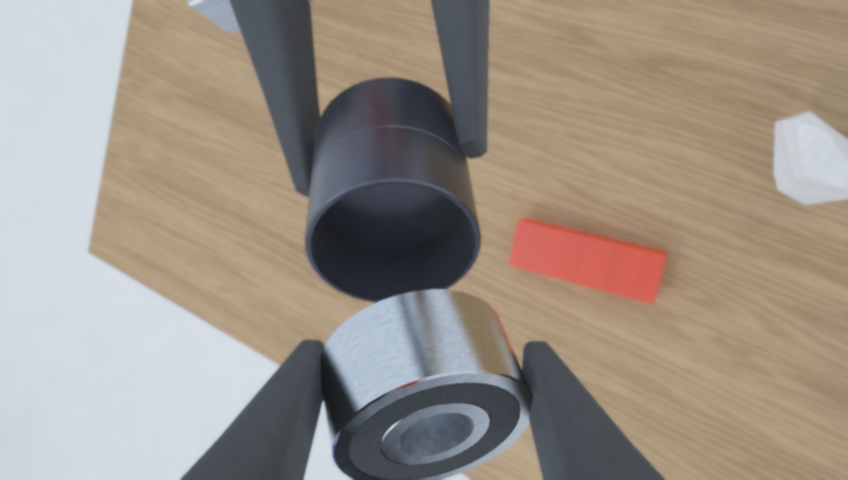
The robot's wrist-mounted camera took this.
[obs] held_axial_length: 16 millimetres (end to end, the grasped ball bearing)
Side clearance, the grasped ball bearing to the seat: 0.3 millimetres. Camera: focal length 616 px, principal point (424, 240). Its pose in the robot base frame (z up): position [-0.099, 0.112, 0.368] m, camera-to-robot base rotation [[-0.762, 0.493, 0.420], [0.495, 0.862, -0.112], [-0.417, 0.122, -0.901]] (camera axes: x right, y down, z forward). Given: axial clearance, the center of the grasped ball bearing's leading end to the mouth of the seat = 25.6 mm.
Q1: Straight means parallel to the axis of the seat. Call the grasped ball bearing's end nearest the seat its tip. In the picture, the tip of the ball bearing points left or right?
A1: left
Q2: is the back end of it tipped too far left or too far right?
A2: right
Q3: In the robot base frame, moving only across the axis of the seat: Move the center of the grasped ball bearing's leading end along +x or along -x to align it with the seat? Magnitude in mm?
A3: 1 mm +x
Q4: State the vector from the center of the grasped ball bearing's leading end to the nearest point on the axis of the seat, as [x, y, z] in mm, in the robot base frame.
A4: [1.4, -1.7, 1.8]
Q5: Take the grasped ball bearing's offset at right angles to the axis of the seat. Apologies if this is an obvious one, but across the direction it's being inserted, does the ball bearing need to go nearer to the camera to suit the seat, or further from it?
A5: nearer
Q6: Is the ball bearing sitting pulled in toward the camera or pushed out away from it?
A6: Pushed out away from the camera, 1 mm.
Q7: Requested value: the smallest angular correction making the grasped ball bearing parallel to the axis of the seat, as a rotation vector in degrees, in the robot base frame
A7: [6, 6, -6]
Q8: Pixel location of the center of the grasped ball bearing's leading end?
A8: (413, 353)
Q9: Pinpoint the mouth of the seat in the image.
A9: (393, 248)
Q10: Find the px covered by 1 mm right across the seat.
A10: 4.9
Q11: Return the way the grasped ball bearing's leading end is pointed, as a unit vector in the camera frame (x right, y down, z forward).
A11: [-0.24, -0.67, 0.70]
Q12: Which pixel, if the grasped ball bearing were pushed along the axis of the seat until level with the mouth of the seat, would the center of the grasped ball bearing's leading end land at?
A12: (406, 251)
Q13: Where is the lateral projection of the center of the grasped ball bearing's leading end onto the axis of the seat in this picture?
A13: (397, 351)
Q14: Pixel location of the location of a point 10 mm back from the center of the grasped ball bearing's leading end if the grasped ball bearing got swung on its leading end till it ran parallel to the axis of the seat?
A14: (416, 404)
